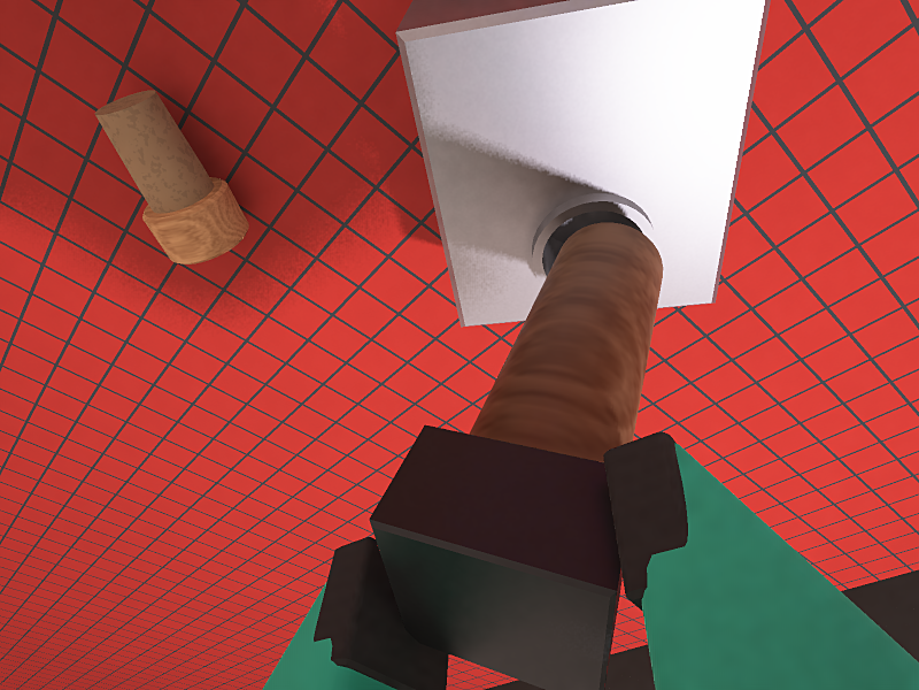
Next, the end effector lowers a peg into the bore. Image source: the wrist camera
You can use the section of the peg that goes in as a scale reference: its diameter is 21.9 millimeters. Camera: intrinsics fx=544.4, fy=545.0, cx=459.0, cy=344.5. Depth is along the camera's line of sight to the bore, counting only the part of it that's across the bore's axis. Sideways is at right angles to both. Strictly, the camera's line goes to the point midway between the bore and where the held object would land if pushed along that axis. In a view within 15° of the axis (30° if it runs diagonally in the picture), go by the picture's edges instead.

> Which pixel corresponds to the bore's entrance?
(593, 256)
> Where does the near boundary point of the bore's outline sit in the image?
(583, 213)
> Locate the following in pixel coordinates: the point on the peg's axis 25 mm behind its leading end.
(585, 339)
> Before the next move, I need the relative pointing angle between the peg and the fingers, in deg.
18
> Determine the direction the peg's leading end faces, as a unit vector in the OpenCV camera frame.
[0.36, -0.58, 0.73]
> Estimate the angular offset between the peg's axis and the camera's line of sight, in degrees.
30
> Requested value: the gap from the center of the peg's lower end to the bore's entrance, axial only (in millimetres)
7.8
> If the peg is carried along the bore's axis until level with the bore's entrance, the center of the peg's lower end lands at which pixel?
(602, 250)
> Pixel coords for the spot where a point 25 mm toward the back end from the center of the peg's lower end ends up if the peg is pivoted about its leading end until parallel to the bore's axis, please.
(628, 352)
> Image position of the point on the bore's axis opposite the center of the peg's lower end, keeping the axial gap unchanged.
(598, 277)
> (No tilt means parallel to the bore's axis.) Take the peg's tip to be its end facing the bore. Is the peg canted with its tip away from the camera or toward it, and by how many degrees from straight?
Tip away from the camera, 10°
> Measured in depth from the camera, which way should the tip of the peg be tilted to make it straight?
Toward the camera
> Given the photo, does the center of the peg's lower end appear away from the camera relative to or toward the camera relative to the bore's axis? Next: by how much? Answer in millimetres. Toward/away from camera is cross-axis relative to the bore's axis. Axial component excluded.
1.0 mm toward
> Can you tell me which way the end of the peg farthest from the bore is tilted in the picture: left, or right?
Left
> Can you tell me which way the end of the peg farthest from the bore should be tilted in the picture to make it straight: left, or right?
Right
